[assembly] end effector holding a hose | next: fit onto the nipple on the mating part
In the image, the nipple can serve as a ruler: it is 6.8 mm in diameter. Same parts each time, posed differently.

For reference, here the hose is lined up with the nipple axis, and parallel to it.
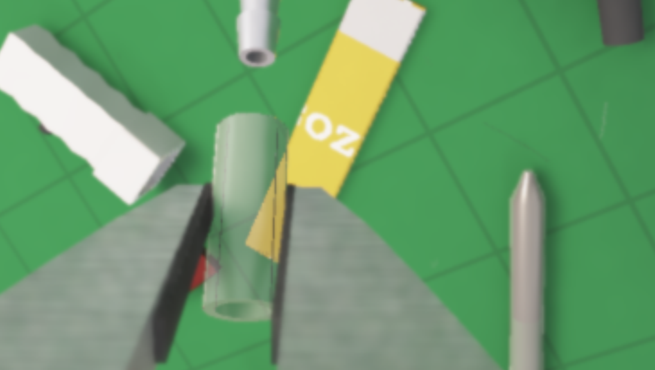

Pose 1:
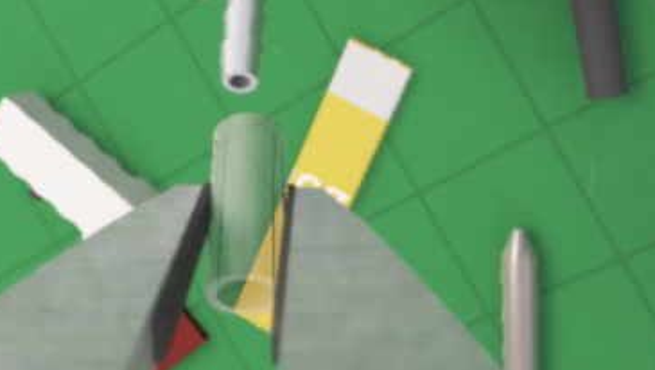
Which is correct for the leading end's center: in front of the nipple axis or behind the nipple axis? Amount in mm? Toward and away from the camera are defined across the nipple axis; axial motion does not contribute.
In front, 0.3 mm

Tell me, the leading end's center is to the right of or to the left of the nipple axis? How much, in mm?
Right, 2.1 mm

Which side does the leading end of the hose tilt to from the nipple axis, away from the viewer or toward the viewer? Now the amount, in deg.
Away, 6.0 degrees
